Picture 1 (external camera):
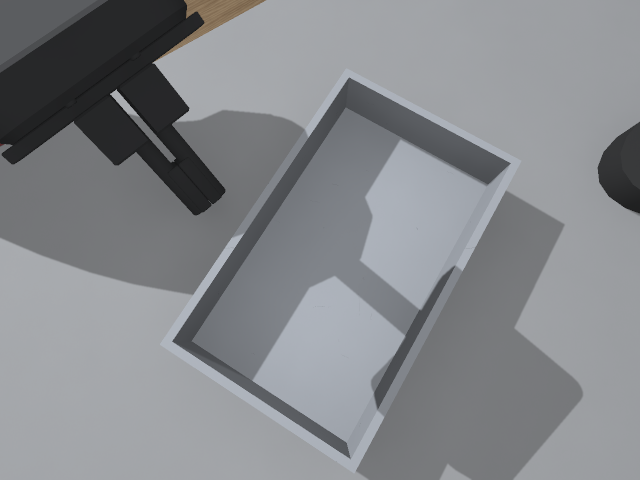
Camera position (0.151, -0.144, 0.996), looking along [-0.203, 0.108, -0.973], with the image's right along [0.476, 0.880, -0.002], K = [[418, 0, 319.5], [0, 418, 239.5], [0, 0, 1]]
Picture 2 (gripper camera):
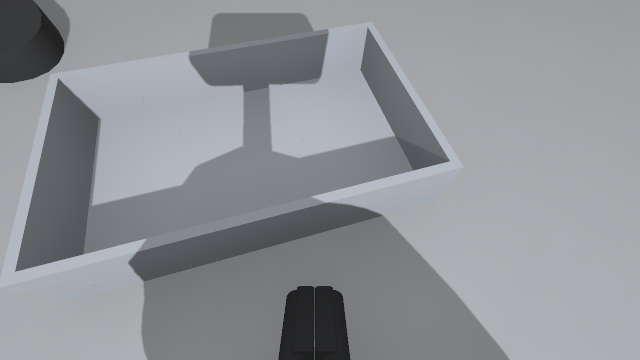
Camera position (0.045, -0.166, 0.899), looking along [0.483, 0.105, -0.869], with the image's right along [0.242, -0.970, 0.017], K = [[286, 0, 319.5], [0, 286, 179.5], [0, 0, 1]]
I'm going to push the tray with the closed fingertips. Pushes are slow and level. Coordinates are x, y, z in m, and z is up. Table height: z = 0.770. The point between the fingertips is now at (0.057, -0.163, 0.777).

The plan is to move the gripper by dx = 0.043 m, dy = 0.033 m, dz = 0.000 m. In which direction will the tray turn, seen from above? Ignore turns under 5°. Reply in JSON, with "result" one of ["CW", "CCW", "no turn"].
{"result": "no turn"}

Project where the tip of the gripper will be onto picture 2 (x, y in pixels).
(270, 191)

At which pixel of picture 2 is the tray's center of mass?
(248, 146)

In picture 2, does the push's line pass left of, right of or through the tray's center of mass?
Through it
